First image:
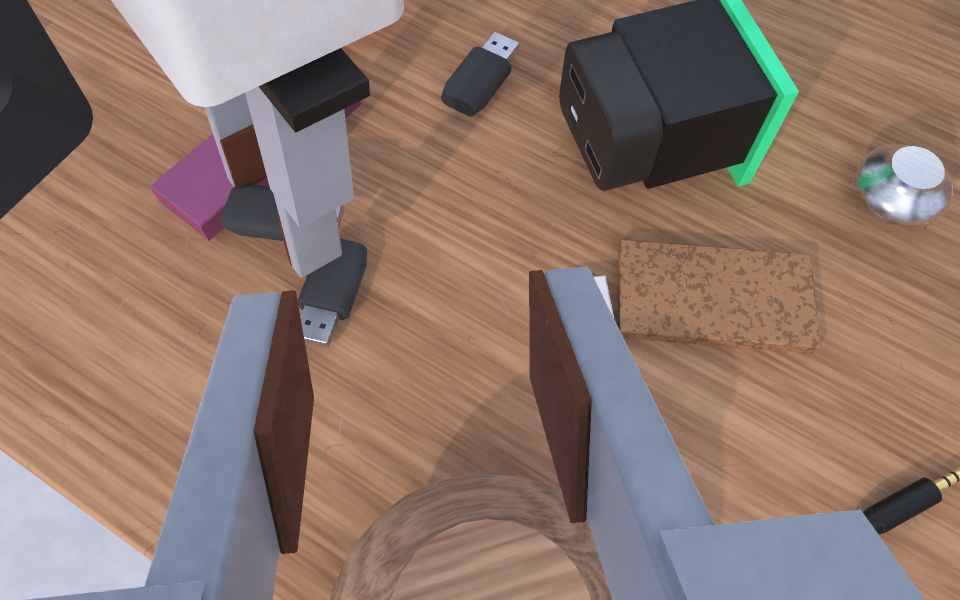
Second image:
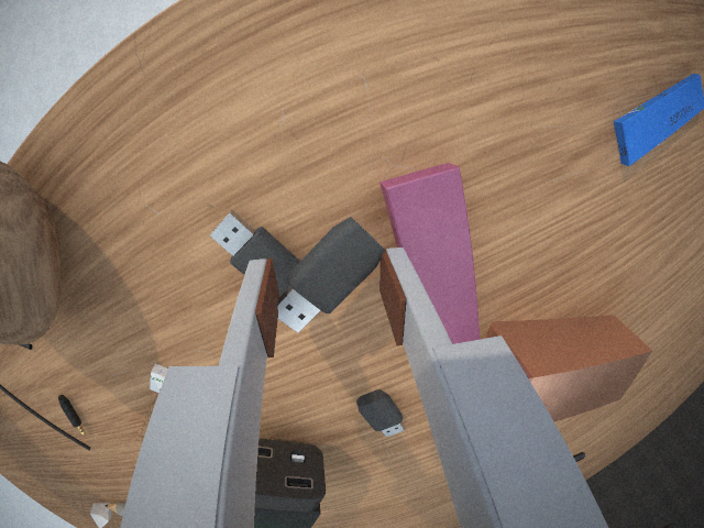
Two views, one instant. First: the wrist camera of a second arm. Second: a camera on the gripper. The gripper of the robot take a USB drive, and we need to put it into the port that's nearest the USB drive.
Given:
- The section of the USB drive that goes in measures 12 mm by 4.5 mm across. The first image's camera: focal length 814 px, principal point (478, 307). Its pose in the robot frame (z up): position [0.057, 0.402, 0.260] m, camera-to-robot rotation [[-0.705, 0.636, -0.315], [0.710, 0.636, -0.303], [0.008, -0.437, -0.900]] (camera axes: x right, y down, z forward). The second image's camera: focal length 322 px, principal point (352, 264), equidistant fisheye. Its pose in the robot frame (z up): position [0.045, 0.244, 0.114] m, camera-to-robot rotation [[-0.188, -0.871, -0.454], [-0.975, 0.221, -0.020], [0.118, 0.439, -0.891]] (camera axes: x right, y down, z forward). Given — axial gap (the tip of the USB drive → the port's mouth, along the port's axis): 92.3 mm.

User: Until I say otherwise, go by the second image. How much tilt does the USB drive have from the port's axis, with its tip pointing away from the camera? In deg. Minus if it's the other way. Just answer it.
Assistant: -9
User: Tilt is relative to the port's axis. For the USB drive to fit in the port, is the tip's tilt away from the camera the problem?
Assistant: No
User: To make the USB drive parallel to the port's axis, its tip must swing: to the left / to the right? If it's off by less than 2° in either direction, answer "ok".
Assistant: Right
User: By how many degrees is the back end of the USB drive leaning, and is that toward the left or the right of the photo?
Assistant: 29°, toward the right.
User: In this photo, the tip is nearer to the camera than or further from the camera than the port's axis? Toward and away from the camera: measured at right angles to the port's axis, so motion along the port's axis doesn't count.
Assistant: Nearer
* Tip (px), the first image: (338, 221)
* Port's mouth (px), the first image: (593, 159)
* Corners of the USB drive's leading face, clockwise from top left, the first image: (341, 202), (345, 209), (335, 240), (332, 233)
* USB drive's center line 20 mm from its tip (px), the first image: (283, 214)
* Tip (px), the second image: (284, 320)
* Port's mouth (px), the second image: (259, 451)
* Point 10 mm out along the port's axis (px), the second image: (260, 442)
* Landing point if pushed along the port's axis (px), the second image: (258, 457)
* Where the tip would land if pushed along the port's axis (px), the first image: (594, 153)
